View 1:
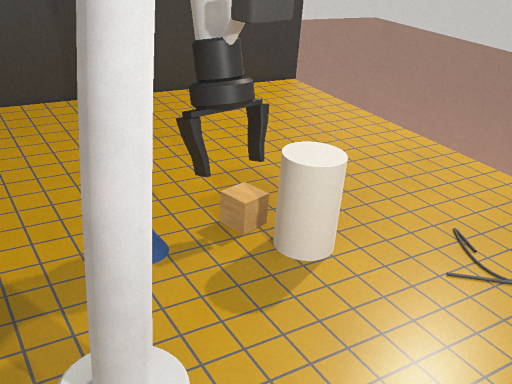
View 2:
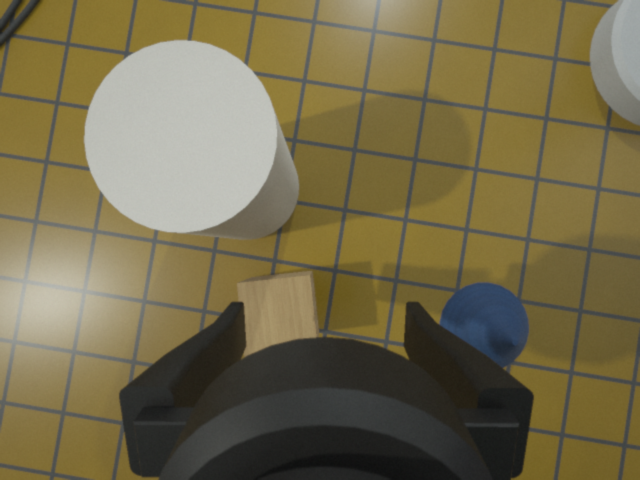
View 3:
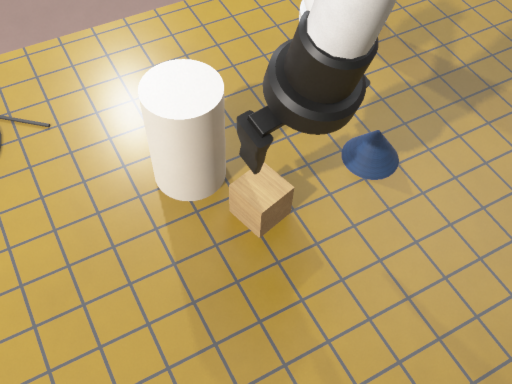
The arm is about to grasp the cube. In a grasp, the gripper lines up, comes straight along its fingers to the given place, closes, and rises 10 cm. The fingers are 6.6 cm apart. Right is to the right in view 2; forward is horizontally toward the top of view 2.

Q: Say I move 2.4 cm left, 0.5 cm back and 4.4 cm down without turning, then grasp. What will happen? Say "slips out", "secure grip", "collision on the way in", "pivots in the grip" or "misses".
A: secure grip

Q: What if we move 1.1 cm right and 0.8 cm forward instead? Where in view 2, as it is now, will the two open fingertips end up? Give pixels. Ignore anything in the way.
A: [271, 305] and [431, 305]

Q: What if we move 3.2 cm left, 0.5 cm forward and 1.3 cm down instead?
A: [180, 308] and [326, 308]

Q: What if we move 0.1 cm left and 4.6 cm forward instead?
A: [243, 213] and [401, 213]

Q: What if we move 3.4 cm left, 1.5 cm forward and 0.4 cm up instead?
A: [159, 291] and [322, 291]

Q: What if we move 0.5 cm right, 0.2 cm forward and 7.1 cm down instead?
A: [278, 298] and [386, 298]

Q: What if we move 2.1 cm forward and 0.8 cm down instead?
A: [249, 273] and [400, 273]

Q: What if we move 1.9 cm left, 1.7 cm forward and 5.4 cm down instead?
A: [232, 273] and [349, 273]

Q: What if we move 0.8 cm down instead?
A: [249, 321] and [400, 321]
